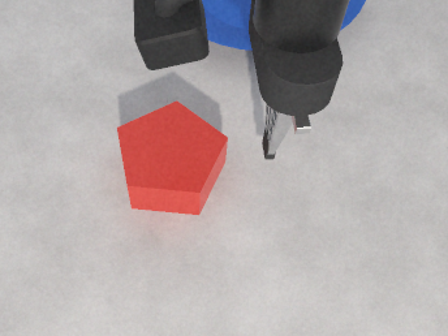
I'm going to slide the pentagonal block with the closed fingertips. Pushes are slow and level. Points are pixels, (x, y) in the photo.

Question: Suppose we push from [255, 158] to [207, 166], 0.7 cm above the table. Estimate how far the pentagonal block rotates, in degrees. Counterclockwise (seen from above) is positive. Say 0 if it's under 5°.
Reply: 0
